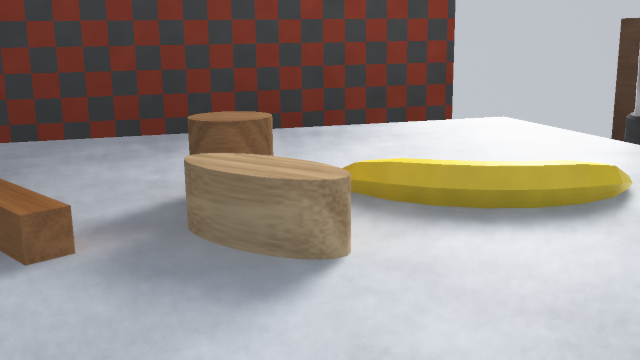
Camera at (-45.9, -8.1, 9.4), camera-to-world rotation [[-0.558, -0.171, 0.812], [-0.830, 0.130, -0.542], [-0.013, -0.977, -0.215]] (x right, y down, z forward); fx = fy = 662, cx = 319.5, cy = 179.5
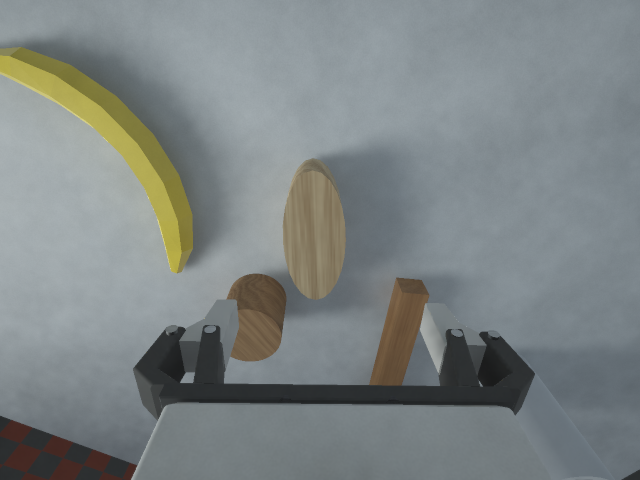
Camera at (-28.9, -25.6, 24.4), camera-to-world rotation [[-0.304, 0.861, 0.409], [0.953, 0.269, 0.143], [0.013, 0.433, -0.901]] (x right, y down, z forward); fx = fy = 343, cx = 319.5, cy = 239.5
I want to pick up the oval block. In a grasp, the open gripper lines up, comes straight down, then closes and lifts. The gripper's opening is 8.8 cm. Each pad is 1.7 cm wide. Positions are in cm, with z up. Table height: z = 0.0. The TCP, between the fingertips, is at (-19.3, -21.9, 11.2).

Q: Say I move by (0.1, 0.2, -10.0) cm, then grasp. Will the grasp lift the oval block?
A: Yes.
